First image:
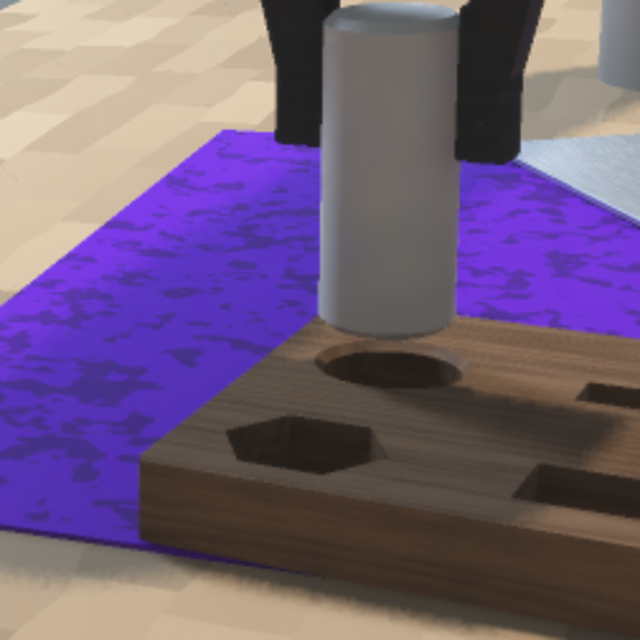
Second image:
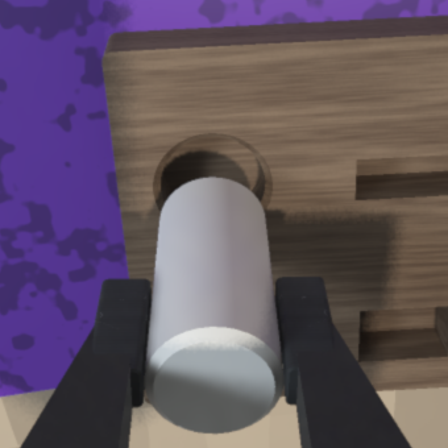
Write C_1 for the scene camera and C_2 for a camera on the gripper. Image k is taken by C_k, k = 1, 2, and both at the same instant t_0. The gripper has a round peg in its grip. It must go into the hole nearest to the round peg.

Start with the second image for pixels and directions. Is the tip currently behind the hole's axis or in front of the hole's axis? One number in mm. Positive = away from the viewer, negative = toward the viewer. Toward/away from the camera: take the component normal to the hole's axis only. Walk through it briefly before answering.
The second image: tip at (212, 220), hole at (213, 188)
The first image: tip at (386, 322), hole at (393, 363)
Let g be the gap along the axis, d the offset away from the second image's camera, and s the offset to the right in the second image
s ≈ -0.4 mm
In the second image it looks 8.8 mm out along the axis: 0.46 g + 0.89 d = 8.8
In the first image it looks 8.9 mm out along the axis: 0.95 g - 0.3 d - 0.1 s = 8.9
Solving: g = 10.7 mm, d = 4.4 mm
So: +4.4

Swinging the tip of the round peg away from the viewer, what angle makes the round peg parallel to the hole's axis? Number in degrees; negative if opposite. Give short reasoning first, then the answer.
If it were straight, the round peg would be seen about 30° from end-on
It's seen about 30° from end-on
Its rear end leans 30 - 30 = 0°
So: 0

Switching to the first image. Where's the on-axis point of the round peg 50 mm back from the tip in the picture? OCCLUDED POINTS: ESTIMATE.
(392, 96)

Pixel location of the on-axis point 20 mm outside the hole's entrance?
(396, 276)

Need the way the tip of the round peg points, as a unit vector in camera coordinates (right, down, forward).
[0.04, 0.96, 0.28]

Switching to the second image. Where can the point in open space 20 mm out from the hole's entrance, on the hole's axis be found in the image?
(214, 223)

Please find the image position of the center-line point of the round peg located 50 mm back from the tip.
(213, 334)

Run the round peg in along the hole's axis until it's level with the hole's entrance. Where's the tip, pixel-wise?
(212, 202)

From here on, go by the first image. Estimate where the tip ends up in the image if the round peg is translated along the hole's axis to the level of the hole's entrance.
(384, 369)

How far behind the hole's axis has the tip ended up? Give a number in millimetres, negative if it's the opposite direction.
-4.0

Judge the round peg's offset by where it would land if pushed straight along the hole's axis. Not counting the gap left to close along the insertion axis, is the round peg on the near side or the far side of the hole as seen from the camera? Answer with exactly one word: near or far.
near

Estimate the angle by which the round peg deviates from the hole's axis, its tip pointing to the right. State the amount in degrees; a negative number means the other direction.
+1

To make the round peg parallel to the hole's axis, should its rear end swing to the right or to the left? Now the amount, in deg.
Right, 1°
